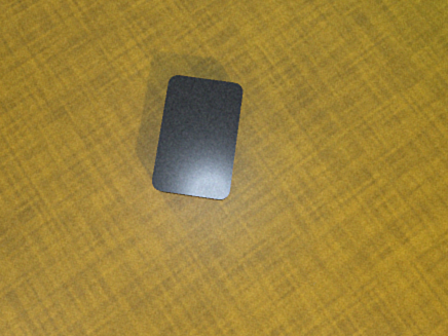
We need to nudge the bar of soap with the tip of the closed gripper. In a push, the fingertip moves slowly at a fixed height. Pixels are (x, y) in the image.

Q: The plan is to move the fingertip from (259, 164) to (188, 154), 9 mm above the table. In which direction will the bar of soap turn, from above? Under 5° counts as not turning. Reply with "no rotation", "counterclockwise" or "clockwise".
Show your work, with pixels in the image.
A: In the image, it goes mostly left.
The center of mass is at (198, 138).
The push's line passes below the center of mass.
Pushing left, below the center of mass, turns it clockwise.
Answer: clockwise
